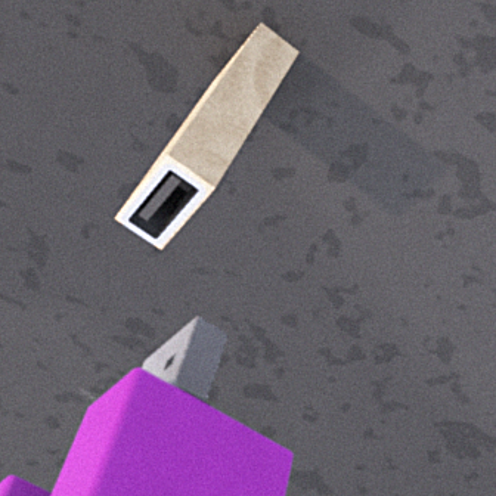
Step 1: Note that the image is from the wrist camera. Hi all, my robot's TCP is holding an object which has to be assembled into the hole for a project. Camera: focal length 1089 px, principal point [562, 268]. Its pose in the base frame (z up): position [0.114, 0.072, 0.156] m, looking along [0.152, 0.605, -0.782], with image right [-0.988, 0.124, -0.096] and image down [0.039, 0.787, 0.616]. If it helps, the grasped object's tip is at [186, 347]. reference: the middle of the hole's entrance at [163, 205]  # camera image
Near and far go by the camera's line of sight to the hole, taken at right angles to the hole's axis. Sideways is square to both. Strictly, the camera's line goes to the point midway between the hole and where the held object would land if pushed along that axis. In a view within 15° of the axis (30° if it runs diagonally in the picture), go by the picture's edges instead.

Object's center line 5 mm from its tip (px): [175, 377]
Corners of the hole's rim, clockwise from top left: [169, 168], [200, 189], [156, 240], [126, 220]
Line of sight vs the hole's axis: 43°
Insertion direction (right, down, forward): [0.10, -0.62, 0.78]
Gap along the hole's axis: 21 mm
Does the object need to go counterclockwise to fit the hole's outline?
Yes
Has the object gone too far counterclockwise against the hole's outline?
No
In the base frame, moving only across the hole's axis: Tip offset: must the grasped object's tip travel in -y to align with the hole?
Yes
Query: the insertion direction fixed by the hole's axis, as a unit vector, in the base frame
[0.00, 0.00, -1.00]
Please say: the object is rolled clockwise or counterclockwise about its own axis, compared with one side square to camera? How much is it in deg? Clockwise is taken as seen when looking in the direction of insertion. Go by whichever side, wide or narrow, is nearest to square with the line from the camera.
Clockwise, 21°
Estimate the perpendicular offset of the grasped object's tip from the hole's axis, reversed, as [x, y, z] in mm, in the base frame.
[8.9, -7.4, 0.0]
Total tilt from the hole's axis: 7°
